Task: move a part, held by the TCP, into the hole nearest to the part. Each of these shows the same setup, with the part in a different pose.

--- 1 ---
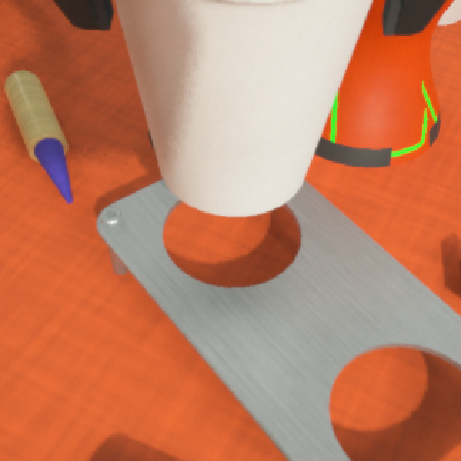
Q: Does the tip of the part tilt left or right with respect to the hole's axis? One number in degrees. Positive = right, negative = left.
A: 0

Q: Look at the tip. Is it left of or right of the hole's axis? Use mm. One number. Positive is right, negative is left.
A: -0.7

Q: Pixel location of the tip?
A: (233, 162)

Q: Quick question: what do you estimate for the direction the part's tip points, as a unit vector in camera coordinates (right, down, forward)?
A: [-0.03, 0.54, 0.84]

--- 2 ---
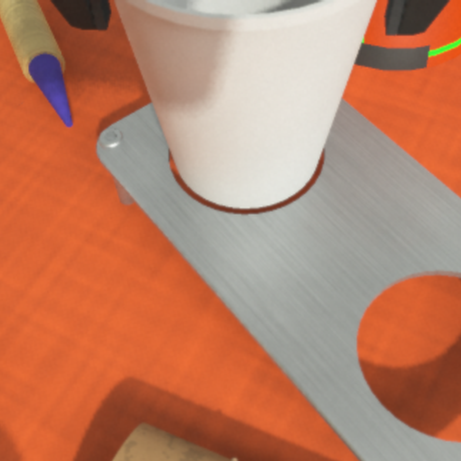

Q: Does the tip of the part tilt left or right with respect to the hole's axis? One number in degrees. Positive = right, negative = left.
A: 0

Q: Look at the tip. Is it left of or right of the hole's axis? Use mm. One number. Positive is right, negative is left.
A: 0.0

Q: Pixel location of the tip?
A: (246, 149)

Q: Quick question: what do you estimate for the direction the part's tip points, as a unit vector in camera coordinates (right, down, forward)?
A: [0.03, 0.43, 0.90]

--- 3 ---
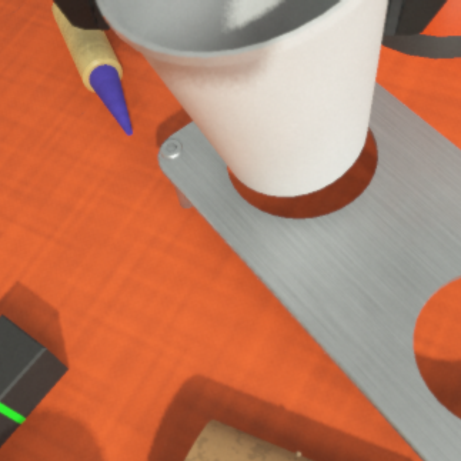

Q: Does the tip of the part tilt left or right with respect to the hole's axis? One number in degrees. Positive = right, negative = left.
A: 8

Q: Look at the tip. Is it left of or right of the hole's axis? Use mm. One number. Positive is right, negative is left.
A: -1.9

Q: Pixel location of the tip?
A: (293, 132)

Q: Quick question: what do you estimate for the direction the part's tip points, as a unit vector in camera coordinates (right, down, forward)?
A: [0.26, 0.31, 0.92]

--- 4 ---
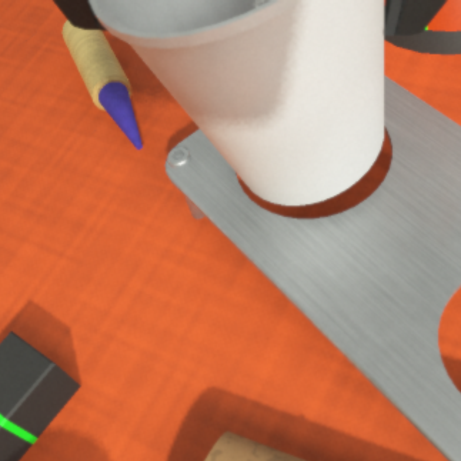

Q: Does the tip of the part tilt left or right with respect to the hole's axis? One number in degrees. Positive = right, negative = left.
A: 11

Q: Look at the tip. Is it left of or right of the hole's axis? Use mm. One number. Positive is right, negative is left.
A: -0.5

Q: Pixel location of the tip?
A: (309, 144)

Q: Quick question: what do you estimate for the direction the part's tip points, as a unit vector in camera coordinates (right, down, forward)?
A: [0.36, 0.41, 0.84]

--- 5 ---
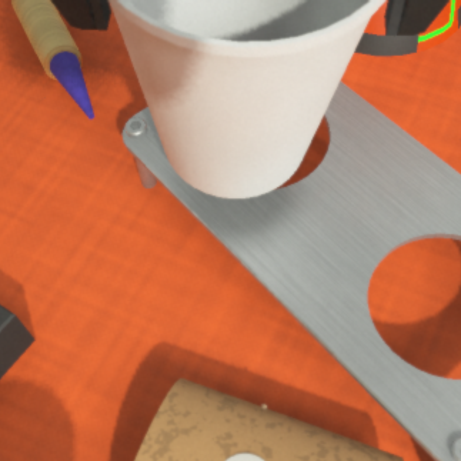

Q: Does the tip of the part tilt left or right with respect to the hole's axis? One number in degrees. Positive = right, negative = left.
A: -3

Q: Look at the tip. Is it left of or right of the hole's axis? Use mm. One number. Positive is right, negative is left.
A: -6.6

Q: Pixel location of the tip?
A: (234, 136)

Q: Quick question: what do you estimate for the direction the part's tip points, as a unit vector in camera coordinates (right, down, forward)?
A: [-0.02, 0.33, 0.94]

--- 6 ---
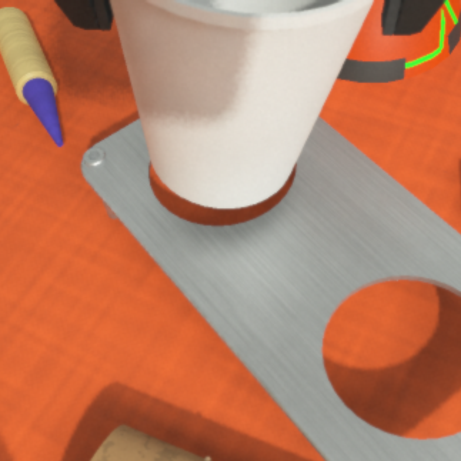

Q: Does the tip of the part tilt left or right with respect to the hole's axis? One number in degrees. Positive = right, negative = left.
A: -9

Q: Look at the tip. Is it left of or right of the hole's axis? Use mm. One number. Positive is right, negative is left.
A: 0.5

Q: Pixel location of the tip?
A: (222, 150)

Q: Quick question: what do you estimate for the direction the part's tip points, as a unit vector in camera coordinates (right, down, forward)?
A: [-0.08, 0.44, 0.89]

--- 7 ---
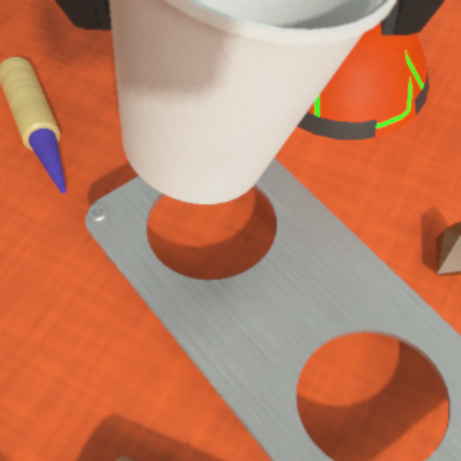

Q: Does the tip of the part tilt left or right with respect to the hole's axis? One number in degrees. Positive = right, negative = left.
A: -15

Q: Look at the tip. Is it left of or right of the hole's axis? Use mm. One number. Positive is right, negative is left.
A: -2.3

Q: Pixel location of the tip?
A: (195, 143)

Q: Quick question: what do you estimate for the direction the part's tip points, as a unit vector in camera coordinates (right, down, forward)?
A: [-0.24, 0.40, 0.89]

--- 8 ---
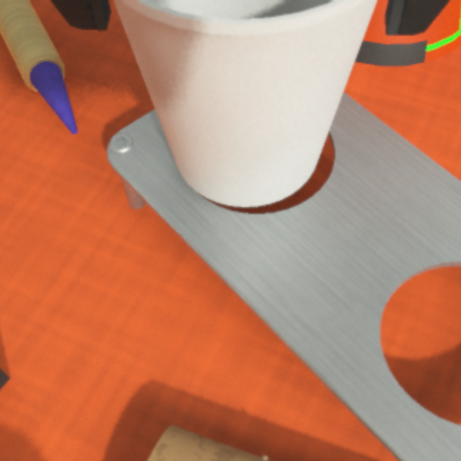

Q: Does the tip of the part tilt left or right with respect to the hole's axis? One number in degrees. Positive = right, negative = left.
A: 0

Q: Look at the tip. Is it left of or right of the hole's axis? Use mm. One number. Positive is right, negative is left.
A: -2.8

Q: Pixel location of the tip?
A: (246, 147)

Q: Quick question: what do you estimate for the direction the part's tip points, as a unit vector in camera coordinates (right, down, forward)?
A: [0.03, 0.42, 0.91]
